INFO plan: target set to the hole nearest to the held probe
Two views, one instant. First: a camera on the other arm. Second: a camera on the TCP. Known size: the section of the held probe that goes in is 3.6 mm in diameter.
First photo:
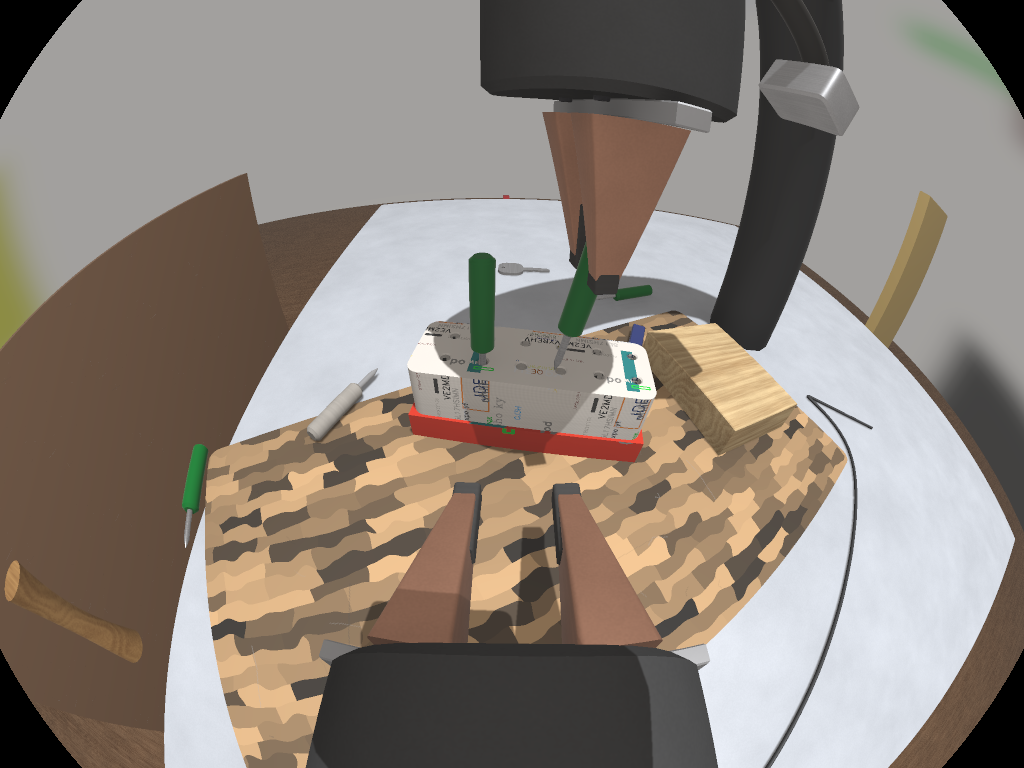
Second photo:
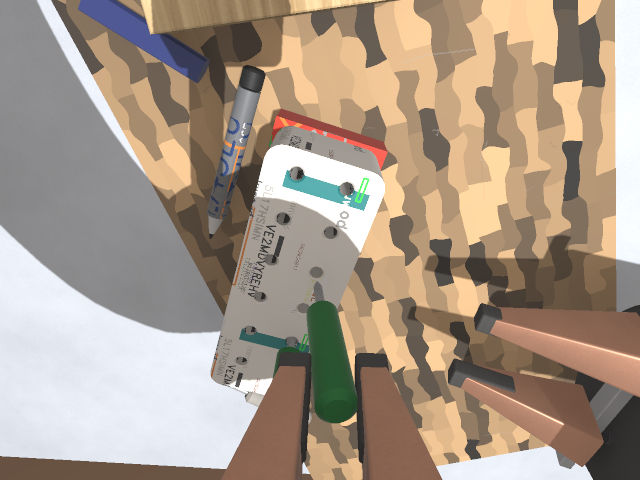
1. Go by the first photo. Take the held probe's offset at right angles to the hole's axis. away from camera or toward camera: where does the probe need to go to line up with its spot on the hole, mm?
away from camera, 1.5 mm
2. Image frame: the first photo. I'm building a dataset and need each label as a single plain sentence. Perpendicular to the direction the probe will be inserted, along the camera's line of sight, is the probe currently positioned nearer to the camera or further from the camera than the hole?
It is positioned nearer to the camera.
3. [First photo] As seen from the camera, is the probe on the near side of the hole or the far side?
near
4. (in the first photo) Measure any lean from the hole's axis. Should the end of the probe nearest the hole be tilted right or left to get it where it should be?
right
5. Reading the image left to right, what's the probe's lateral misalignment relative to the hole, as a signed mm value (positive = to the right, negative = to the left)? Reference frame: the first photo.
-3.1 mm
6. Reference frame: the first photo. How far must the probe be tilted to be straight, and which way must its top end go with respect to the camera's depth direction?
3 degrees, top end away from the camera
